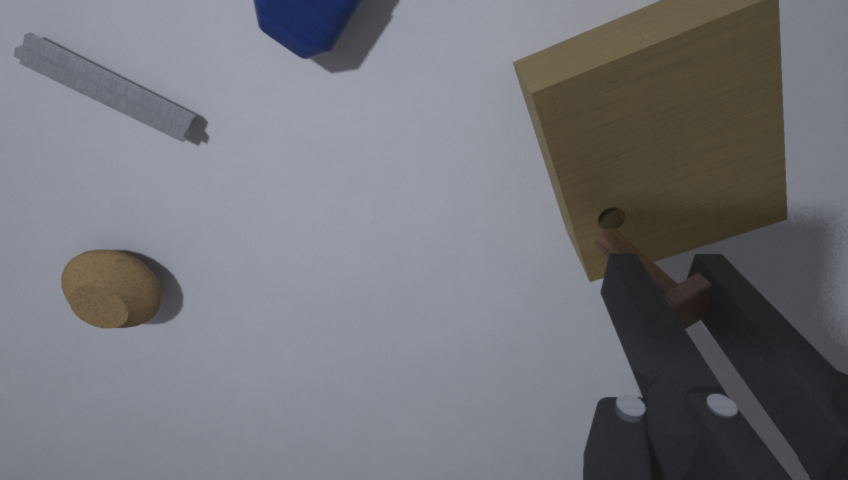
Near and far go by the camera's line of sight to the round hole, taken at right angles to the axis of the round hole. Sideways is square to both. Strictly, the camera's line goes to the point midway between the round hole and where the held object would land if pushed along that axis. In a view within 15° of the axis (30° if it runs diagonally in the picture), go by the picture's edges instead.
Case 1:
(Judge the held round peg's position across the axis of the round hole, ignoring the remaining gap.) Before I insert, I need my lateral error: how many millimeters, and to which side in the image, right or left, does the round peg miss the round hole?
3.9 mm, left

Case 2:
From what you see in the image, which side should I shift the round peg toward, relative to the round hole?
The right

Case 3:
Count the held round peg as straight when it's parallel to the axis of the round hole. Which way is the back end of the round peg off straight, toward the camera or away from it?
Away from the camera, by 16.6°.

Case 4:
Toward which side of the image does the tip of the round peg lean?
Left
